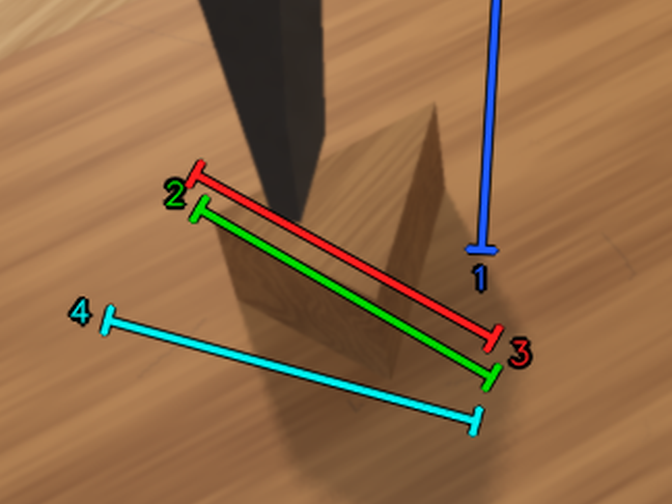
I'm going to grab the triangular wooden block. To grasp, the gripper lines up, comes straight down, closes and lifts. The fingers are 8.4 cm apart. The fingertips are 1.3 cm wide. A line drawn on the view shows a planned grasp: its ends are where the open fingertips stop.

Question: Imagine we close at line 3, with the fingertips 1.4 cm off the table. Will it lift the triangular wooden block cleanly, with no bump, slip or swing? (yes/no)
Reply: yes
